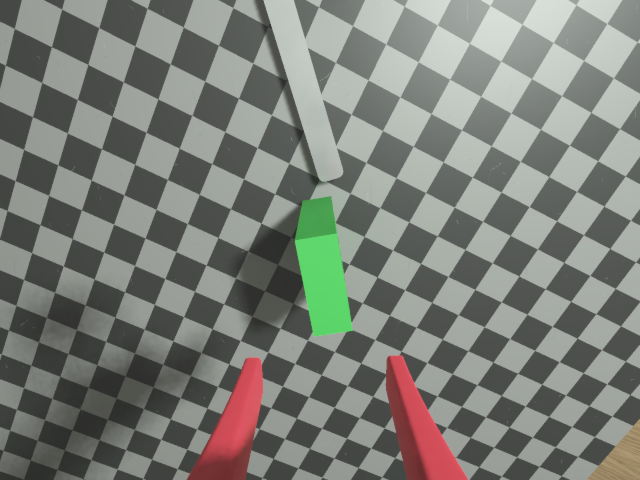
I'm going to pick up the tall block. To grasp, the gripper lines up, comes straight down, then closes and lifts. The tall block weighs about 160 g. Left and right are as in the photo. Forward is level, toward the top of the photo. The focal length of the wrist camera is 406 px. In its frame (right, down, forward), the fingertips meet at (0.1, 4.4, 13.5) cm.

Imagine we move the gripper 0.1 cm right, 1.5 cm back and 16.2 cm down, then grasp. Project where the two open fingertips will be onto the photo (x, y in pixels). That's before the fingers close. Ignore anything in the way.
(294, 255) and (351, 255)

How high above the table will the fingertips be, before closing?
6.0 cm

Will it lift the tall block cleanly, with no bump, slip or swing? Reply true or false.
true

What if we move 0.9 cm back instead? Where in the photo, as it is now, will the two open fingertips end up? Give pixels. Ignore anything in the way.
(263, 396) and (384, 394)

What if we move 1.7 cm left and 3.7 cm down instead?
(233, 321) and (331, 319)
